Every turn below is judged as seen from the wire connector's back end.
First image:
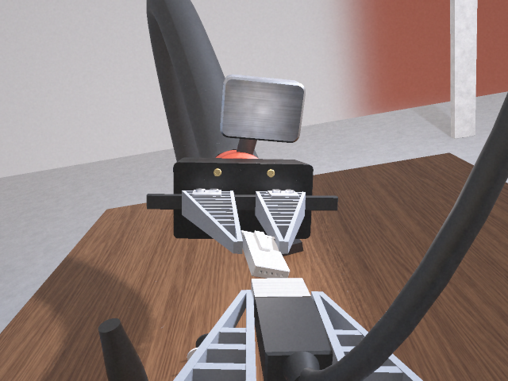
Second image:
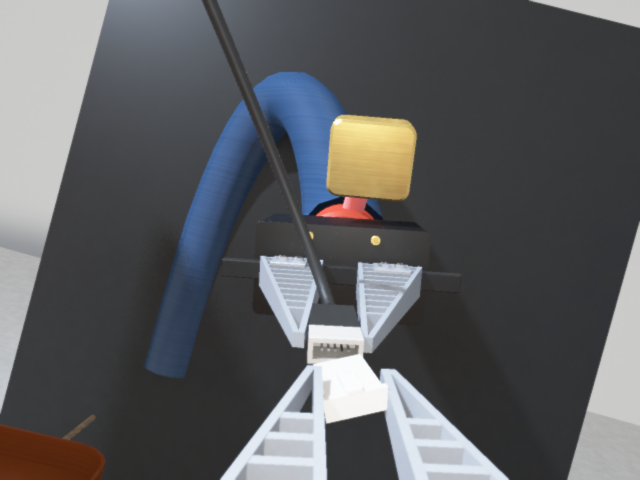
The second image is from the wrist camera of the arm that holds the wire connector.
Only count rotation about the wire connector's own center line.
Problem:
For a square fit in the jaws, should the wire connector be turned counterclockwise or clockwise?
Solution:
clockwise
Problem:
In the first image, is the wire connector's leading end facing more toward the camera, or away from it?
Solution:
toward
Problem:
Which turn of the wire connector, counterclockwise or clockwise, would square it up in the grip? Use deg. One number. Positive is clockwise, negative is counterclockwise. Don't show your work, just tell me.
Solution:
14
